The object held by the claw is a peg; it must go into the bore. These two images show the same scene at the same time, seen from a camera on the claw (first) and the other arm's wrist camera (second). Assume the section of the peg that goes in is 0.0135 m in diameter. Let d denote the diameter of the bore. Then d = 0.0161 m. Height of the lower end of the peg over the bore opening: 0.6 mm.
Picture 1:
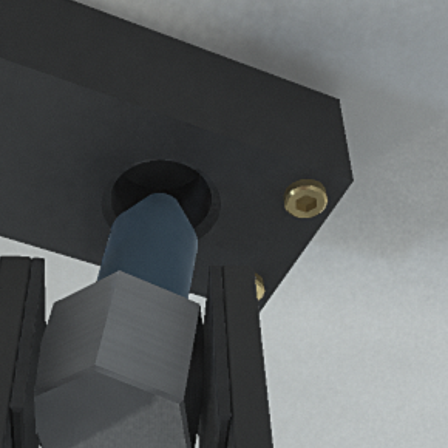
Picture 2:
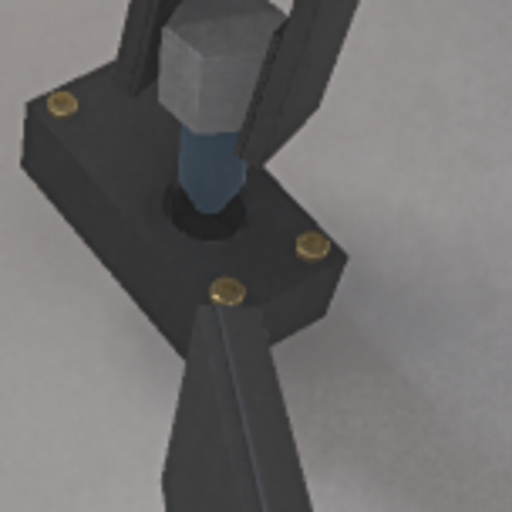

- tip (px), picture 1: [161, 208]
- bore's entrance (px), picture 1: [161, 206]
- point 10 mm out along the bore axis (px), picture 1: [160, 249]
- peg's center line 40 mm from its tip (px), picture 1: [117, 396]
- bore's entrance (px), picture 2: [208, 205]
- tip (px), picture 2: [209, 203]
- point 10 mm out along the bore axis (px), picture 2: [216, 173]
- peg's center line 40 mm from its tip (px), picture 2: [223, 47]
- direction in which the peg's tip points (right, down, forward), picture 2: [0.08, 0.62, 0.78]
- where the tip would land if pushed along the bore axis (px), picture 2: [208, 205]
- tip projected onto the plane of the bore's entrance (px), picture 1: [161, 205]
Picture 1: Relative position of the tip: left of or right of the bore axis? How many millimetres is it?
0 mm
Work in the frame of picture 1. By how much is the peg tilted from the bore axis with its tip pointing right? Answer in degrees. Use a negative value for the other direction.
8
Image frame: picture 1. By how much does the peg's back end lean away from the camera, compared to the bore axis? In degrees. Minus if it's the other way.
-3
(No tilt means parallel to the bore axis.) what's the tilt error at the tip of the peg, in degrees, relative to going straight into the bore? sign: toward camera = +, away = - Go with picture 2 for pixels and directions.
+5°
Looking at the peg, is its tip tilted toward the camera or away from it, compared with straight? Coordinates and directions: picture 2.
toward
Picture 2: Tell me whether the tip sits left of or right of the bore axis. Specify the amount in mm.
0 mm
